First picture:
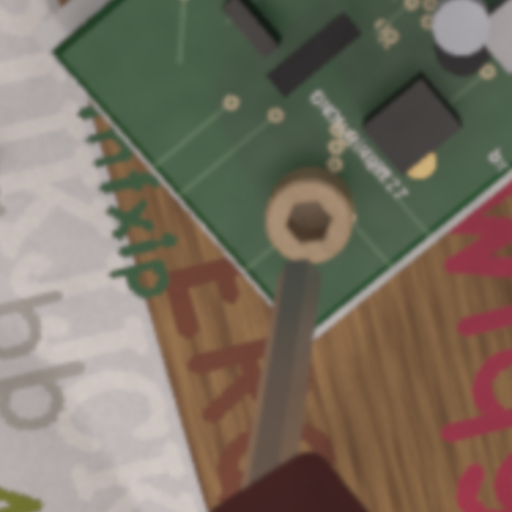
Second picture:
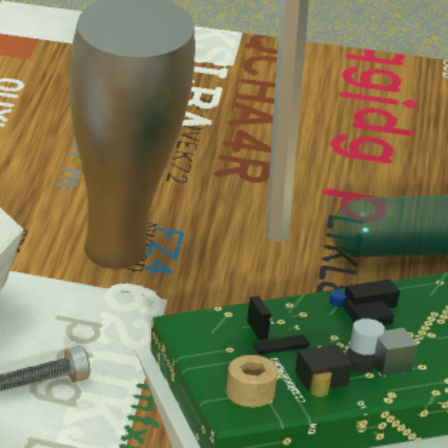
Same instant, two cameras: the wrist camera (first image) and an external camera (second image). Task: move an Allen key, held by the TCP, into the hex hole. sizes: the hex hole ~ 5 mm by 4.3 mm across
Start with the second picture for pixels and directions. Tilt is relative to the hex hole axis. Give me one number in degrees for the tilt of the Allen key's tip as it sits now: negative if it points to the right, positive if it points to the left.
-2.3°
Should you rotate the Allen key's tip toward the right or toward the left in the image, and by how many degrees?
Toward the left, 2.3°
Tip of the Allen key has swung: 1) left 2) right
2
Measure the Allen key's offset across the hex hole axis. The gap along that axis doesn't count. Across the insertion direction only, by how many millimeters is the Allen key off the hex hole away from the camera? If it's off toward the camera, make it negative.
+1.8 mm
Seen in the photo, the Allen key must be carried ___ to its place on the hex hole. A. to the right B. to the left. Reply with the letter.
B
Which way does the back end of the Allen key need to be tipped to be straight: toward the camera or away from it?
The back end needs to be tipped away from the camera.
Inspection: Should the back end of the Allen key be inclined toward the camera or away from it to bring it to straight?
The back end should be inclined 7.7° away from the camera.
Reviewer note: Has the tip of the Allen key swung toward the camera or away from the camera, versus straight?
The tip has swung 7.7° away from the camera.
